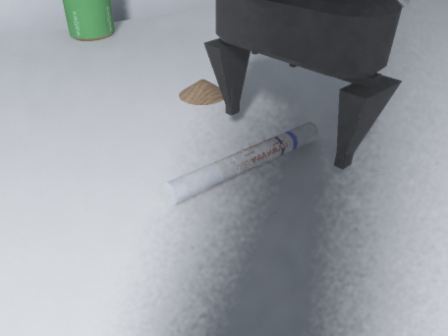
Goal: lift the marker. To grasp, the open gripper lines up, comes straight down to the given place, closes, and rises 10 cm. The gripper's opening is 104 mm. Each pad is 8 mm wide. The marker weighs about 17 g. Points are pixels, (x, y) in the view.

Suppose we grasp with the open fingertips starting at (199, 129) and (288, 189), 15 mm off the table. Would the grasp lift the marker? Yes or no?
No
